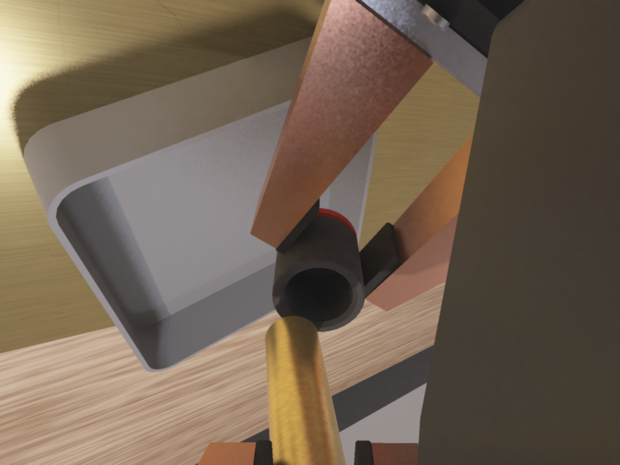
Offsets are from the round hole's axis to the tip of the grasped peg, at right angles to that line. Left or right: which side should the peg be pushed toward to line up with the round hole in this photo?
right
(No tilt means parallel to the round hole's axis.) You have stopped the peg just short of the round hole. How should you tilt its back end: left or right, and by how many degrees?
Left, 7°
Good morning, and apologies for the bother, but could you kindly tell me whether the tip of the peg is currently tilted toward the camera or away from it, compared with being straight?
Away
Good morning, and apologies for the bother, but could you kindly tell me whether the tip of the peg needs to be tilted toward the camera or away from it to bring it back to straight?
Toward
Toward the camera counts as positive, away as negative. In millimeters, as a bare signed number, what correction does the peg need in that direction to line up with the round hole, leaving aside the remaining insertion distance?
8.3
